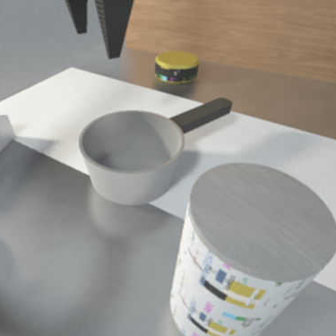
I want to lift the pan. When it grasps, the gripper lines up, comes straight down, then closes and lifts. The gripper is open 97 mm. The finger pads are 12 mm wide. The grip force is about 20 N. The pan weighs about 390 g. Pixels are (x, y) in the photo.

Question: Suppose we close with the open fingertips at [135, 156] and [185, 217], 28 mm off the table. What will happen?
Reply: It's held firmly, and lifts cleanly.
